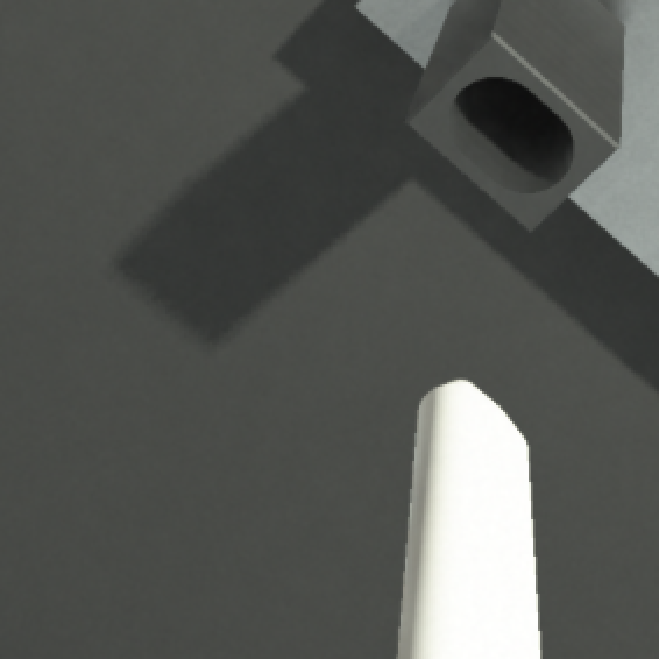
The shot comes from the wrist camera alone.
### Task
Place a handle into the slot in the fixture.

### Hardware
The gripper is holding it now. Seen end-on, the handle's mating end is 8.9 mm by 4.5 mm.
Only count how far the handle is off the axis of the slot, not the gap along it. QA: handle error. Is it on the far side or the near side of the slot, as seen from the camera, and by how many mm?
Near side, 2.3 mm
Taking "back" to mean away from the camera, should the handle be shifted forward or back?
back
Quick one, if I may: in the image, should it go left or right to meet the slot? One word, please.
left
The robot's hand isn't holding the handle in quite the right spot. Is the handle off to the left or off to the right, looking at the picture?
It's off to the right.
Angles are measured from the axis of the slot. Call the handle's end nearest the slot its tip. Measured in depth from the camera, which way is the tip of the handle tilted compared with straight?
Away from the camera
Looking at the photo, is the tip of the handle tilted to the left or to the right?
To the left.
